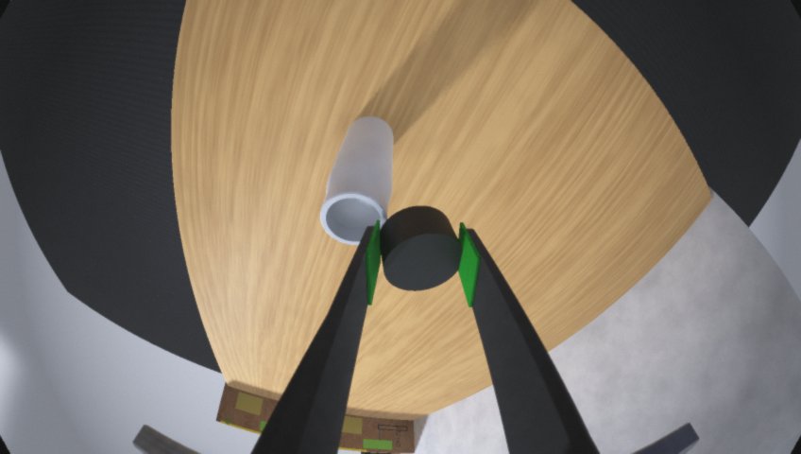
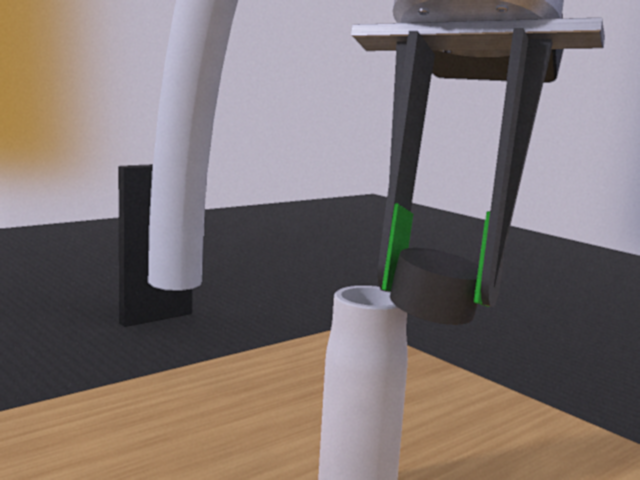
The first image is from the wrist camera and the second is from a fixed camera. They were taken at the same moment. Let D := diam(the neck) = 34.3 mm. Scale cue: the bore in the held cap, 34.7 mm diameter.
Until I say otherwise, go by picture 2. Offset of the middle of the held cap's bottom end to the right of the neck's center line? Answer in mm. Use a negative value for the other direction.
27
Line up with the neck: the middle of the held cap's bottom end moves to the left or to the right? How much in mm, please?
Left, 27 mm
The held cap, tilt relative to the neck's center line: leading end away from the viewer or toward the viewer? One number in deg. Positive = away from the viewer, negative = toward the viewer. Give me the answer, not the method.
2
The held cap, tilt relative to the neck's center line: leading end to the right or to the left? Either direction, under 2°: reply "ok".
Left
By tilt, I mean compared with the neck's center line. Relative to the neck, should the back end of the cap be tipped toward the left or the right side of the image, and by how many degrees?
Toward the left side, 9 degrees
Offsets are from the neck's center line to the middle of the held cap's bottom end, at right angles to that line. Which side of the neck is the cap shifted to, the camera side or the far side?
The camera side, 17 mm.
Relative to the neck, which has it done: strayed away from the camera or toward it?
toward
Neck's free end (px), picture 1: [353, 221]
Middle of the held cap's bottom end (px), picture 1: [415, 235]
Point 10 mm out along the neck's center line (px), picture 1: [350, 234]
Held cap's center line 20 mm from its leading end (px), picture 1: [424, 264]
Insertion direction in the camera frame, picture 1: [-0.01, -0.64, 0.77]
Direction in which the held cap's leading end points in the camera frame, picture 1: [-0.17, -0.62, 0.76]
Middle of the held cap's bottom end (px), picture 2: [431, 306]
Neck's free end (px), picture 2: [371, 296]
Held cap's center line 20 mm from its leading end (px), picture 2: [442, 264]
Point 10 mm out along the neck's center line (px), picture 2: [372, 275]
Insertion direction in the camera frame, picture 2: [-0.05, 0.97, 0.23]
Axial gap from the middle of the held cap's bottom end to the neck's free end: 3 mm
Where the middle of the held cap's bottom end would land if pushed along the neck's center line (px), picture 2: [430, 313]
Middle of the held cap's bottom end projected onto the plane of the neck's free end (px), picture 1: [414, 231]
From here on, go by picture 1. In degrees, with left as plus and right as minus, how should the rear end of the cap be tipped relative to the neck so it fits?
+9°
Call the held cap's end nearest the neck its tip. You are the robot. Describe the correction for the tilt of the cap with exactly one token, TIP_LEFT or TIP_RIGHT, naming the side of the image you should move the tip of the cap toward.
TIP_RIGHT
